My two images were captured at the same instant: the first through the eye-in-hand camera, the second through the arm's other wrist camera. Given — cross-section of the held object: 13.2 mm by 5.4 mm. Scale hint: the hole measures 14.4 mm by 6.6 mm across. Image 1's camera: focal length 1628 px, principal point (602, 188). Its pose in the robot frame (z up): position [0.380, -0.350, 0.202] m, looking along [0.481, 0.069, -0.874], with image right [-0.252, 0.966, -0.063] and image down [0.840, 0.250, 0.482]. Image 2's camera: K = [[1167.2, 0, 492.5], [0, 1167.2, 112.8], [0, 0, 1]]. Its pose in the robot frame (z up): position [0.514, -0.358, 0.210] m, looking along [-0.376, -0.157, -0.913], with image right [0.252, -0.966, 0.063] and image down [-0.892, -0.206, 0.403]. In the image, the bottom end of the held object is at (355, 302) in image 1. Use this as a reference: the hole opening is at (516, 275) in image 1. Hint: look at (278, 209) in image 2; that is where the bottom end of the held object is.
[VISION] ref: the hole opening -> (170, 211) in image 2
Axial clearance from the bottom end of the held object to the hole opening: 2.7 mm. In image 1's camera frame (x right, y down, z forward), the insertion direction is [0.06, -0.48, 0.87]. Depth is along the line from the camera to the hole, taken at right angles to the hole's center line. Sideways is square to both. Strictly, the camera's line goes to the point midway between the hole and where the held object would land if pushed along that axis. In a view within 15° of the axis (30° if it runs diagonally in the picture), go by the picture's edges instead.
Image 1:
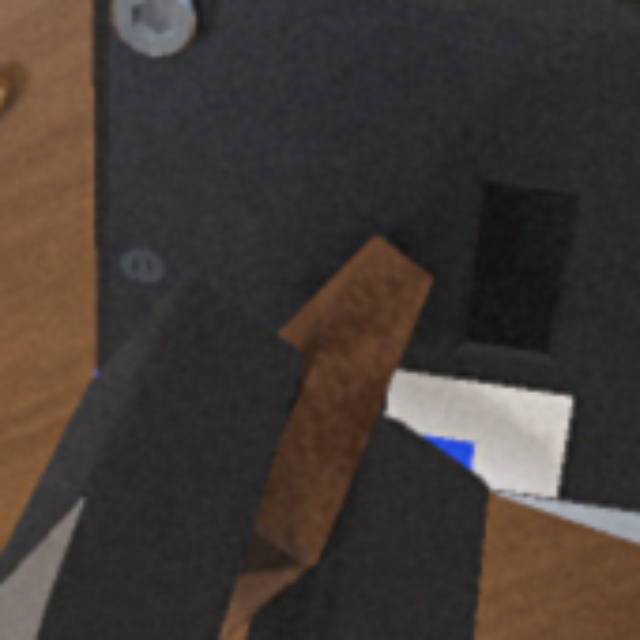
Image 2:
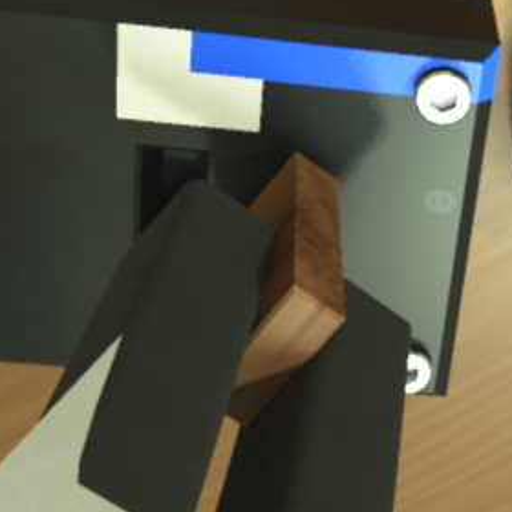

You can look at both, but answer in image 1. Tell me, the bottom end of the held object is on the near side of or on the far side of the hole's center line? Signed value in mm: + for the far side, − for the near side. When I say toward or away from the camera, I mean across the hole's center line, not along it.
4.6
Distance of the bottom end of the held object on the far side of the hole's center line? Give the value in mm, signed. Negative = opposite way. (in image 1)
4.6
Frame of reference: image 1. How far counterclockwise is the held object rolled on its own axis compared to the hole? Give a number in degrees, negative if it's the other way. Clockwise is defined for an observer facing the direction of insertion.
-33
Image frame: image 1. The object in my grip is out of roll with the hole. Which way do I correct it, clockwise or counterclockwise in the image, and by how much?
Counterclockwise, by 33°.
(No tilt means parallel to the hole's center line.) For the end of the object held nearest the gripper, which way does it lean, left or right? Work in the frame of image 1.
left
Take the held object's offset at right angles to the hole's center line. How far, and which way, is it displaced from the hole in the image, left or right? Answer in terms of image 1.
11.2 mm left
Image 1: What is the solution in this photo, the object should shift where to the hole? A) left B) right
B
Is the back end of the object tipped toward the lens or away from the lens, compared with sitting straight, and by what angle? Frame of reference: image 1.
Away from the lens, 5°
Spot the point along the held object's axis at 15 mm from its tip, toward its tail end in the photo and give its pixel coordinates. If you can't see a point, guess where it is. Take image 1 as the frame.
(294, 432)
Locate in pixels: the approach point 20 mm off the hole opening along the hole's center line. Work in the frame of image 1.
(482, 435)
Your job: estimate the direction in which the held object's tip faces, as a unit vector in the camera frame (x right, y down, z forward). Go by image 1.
[0.15, -0.53, 0.83]
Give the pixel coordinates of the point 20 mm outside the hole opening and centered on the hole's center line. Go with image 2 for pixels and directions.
(129, 315)
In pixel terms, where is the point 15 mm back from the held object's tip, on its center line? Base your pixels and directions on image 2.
(274, 276)
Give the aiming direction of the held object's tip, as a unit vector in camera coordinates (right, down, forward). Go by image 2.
[-0.15, -0.34, 0.93]
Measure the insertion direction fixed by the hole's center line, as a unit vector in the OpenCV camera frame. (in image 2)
[-0.06, -0.40, 0.91]
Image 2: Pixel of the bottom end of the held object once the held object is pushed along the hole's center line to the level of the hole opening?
(280, 198)
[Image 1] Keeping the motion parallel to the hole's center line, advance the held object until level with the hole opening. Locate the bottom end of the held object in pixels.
(362, 284)
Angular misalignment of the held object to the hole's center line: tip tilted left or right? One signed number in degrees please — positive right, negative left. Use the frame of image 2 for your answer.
-3
